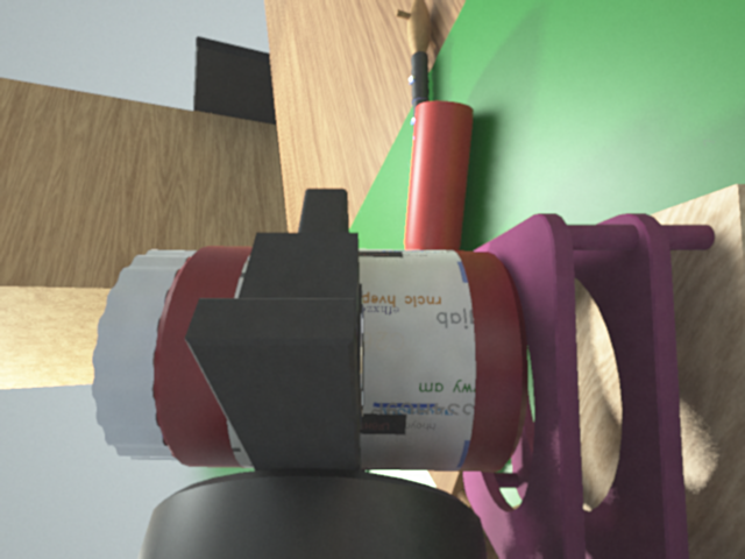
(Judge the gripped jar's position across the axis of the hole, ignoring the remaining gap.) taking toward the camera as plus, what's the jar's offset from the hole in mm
+6.9 mm

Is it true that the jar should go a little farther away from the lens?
Yes

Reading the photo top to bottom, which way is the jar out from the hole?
Toward the top
